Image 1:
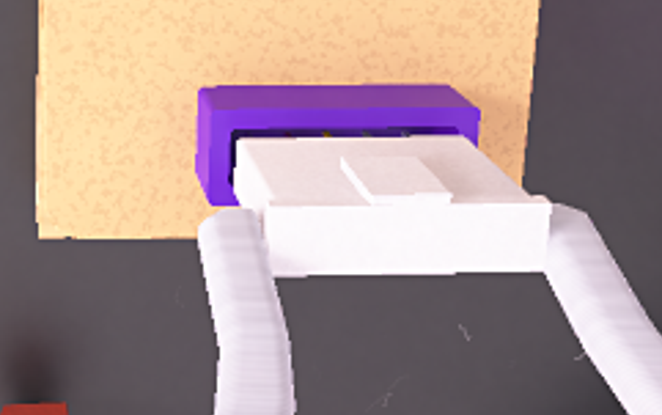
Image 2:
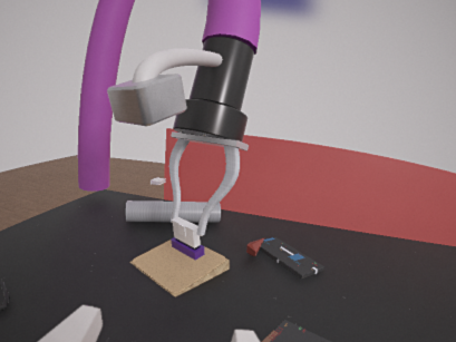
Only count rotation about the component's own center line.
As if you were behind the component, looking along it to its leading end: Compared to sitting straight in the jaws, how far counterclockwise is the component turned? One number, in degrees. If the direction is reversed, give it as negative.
0
